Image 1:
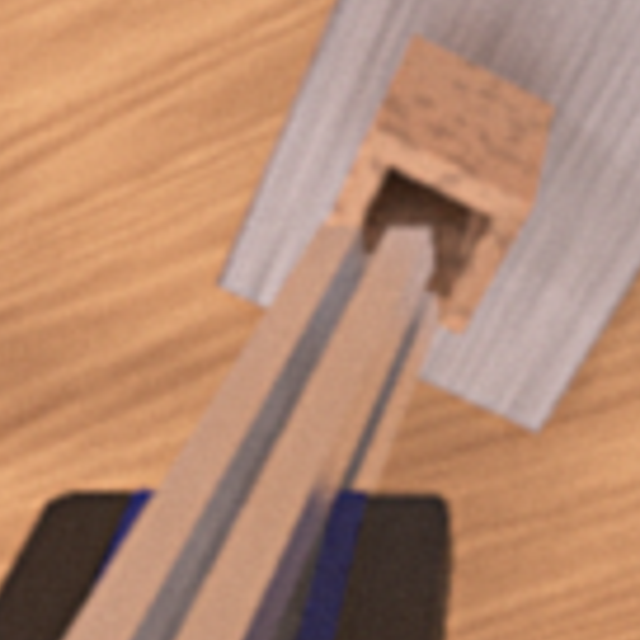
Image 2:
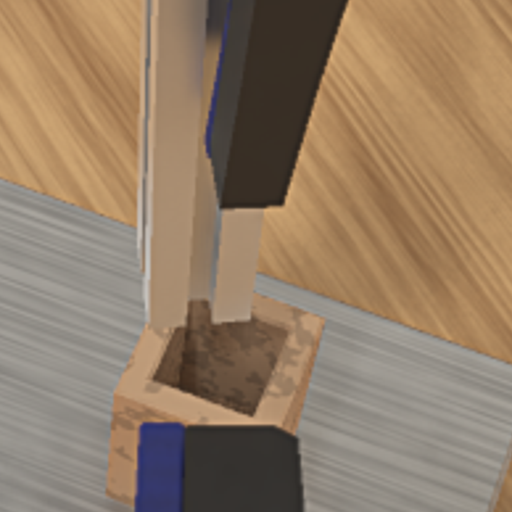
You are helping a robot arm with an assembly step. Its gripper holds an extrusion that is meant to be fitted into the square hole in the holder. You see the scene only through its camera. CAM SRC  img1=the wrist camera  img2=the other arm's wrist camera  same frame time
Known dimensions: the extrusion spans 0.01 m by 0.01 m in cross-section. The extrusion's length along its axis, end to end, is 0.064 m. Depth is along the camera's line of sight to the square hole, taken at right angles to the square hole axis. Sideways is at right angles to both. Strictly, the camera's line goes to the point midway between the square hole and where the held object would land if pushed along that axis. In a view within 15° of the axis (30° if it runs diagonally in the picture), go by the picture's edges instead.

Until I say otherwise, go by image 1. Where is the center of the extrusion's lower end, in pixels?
(380, 277)

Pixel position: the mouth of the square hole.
(418, 237)

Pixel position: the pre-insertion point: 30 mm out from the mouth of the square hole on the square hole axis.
(362, 403)

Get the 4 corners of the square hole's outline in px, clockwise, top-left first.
(388, 166), (493, 217), (446, 303), (345, 255)

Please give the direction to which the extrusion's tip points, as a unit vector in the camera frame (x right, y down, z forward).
[0.10, -0.55, 0.83]

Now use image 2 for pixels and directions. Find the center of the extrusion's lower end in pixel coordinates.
(192, 280)

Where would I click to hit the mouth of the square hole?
(221, 353)

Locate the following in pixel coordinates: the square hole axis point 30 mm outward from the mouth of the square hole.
(249, 191)

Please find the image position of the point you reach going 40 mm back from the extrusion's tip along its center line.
(210, 34)

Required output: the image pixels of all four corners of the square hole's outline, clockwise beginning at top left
(190, 292), (290, 329), (253, 415), (151, 377)

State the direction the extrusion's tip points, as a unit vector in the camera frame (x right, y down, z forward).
[-0.03, 0.45, 0.89]

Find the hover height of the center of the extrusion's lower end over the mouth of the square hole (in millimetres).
16.0 mm

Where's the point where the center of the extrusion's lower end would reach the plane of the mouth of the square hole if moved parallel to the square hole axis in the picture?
(181, 360)

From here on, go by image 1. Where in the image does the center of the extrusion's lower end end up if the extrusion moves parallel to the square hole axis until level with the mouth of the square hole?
(409, 197)

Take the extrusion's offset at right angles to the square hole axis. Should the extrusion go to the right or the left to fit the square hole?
It should go to the right.

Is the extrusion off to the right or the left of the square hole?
It's off to the left.

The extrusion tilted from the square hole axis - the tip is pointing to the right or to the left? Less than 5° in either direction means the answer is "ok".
ok

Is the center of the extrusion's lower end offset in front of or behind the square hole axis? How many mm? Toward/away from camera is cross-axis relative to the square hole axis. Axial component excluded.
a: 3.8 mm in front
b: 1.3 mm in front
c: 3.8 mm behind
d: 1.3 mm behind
a

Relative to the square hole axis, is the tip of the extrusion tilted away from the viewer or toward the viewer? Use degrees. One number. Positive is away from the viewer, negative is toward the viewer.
1

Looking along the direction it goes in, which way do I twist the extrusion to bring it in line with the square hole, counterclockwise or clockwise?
Twist it 28° clockwise.

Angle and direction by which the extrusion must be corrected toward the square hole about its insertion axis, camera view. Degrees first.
28° clockwise
